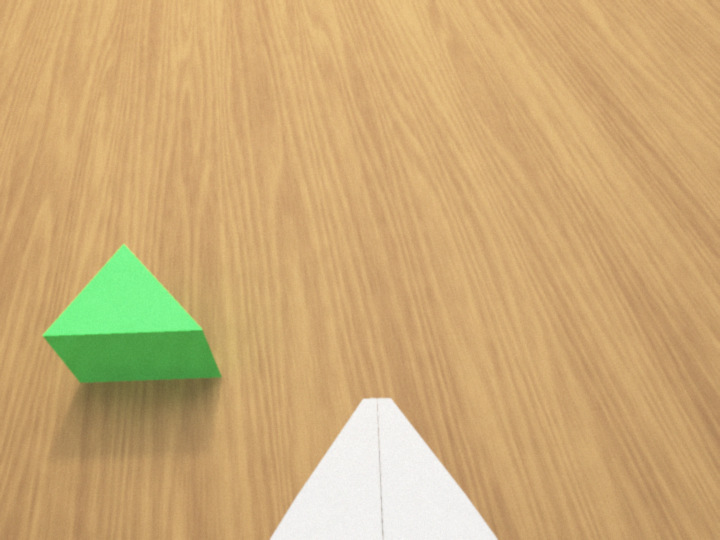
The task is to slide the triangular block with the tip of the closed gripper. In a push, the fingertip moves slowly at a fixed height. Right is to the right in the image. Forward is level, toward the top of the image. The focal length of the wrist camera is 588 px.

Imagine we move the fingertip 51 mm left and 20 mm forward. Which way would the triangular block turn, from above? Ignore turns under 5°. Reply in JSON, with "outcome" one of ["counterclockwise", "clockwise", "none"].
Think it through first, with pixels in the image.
The push goes from (377, 406) to (189, 341).
In the image, it goes mostly left.
The center of mass is at (137, 326).
The push's line passes through the center of mass.
Pushing left, through the center of mass, slides it with almost no turn.
Answer: {"outcome": "none"}
